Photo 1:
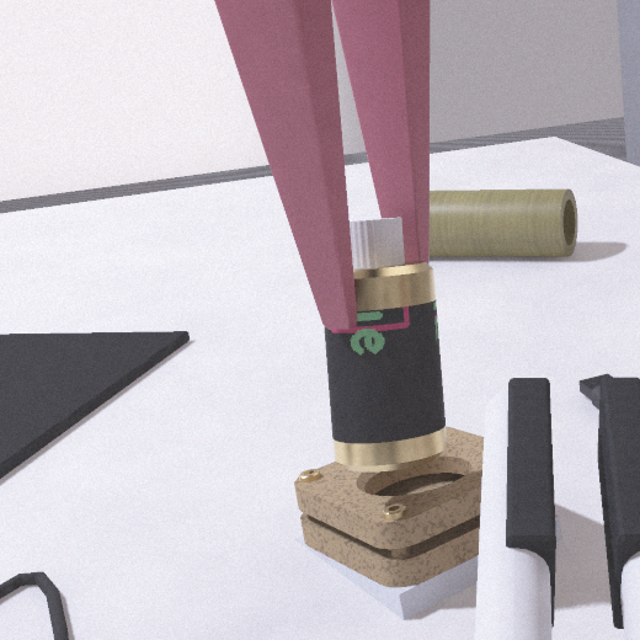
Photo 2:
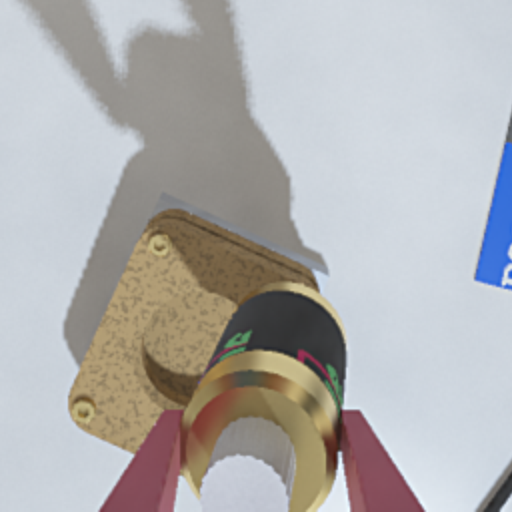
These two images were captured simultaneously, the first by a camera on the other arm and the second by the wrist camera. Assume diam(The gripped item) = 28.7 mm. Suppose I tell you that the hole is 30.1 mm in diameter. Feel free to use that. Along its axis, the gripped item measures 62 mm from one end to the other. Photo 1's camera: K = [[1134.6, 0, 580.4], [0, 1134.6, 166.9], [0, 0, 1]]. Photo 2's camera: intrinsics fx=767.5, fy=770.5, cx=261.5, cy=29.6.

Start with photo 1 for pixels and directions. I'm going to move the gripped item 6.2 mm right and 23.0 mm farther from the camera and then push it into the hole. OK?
Not yet. Swing the gripped item's tail end 5° left and 7° closer to the camera, pivoting on its leading end. Then make that move, and push it straight in.

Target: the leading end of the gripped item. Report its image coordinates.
(391,459)

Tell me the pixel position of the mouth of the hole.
(417,470)

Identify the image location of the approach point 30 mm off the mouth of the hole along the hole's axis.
(400,366)

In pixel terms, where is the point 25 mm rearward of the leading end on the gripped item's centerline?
(384,362)

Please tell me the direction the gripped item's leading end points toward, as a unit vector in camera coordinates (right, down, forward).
[0.08, 1.00, -0.02]

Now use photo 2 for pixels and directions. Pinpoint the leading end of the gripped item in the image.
(287,339)

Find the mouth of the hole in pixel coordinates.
(198,353)

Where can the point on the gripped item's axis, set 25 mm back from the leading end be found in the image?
(273,389)

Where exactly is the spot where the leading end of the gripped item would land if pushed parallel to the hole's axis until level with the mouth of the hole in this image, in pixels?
(285,318)

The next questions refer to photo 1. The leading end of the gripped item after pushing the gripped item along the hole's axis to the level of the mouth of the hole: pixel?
(399,505)

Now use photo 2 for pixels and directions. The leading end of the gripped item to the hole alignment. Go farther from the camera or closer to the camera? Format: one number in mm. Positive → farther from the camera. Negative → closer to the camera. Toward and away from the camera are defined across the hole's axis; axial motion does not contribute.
+10.1

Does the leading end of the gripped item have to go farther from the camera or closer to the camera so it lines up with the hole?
Farther
